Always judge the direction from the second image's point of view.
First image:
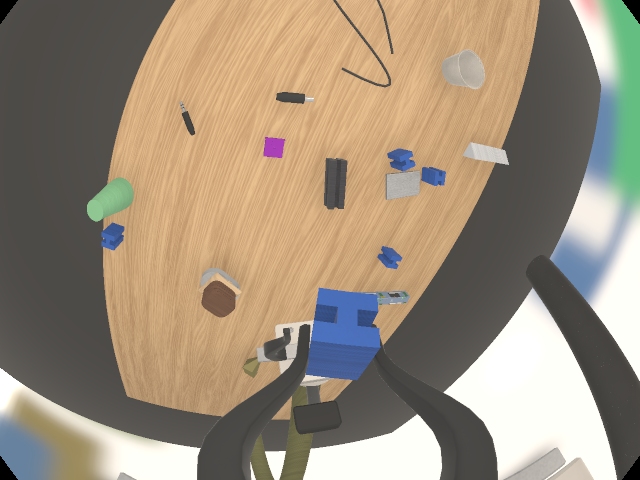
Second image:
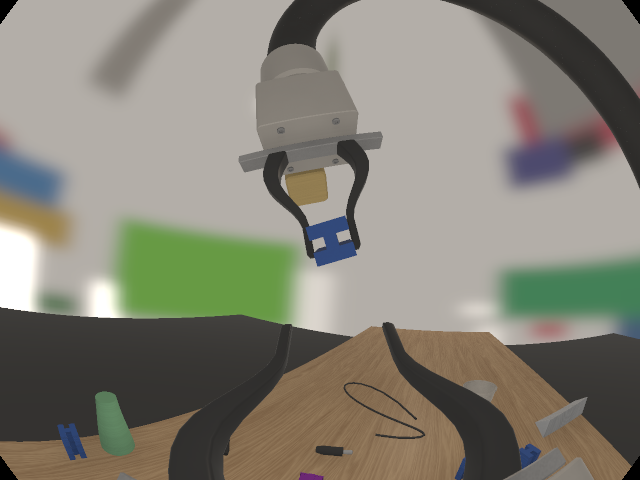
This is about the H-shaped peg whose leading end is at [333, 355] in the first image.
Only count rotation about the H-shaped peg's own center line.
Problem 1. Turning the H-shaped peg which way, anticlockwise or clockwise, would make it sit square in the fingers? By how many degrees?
6 degrees clockwise
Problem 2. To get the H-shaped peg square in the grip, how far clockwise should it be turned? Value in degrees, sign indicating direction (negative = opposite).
6
